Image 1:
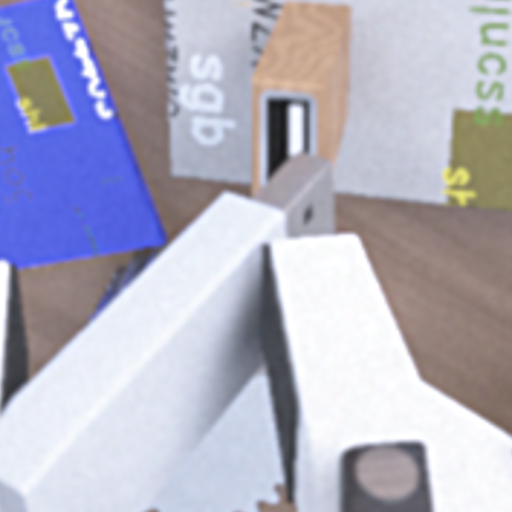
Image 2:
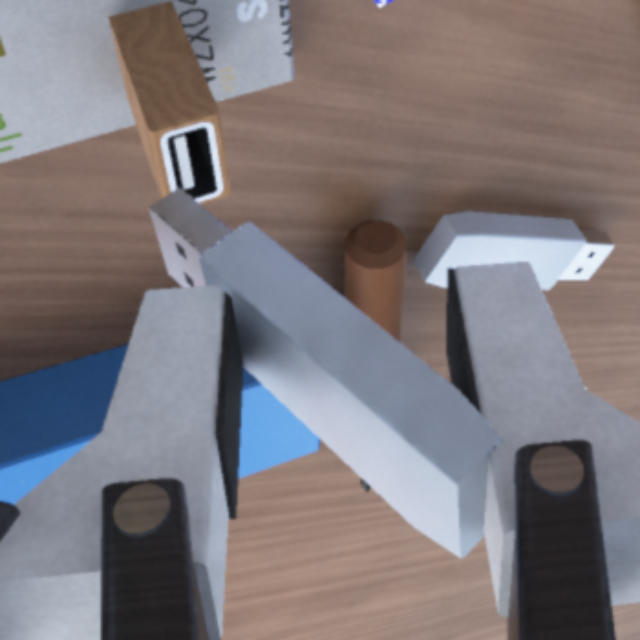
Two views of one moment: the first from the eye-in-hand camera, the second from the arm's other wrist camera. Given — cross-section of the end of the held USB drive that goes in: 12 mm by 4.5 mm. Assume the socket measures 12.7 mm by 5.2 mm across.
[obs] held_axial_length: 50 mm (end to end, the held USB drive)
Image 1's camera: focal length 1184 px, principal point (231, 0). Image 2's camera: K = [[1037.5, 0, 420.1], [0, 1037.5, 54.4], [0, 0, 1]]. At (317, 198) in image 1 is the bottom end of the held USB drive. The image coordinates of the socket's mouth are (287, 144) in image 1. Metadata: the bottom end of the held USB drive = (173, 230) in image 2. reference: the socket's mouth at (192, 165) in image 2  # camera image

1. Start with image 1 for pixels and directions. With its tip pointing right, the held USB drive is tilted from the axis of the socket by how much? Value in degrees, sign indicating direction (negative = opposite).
19.0
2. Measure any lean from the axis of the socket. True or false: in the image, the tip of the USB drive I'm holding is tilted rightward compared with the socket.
True
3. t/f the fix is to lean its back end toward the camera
true
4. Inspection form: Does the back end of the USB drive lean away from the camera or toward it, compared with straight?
The back end leans 10.8° away from the camera.
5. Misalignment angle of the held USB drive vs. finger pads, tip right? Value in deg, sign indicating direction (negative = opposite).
39.3
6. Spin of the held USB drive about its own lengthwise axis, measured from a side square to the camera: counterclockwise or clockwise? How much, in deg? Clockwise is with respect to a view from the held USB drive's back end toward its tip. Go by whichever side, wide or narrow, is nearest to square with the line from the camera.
counterclockwise, 34.0°
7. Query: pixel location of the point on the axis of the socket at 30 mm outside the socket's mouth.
(234, 300)
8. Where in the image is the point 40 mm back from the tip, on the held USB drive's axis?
(87, 450)
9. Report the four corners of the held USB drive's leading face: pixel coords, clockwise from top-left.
(297, 148), (333, 160), (336, 248), (301, 235)
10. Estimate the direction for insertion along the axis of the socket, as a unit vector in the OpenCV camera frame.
[0.21, -0.39, 0.90]
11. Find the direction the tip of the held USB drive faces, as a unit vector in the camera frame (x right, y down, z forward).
[0.55, -0.42, 0.72]
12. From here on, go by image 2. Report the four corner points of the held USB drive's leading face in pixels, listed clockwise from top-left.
(147, 206), (179, 185), (197, 253), (167, 273)
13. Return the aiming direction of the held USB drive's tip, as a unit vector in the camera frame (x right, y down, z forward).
[-0.71, -0.41, 0.57]
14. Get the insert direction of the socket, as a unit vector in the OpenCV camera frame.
[-0.41, -0.61, 0.67]
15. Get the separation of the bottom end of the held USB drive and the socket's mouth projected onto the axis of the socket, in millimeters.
10.0 mm
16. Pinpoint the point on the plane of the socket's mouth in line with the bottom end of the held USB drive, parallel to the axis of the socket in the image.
(153, 173)
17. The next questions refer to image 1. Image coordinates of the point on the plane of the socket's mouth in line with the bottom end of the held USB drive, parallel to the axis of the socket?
(329, 153)
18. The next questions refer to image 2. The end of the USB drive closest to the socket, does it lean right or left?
It leans left.
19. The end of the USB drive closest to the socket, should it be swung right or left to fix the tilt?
It should be swung right.
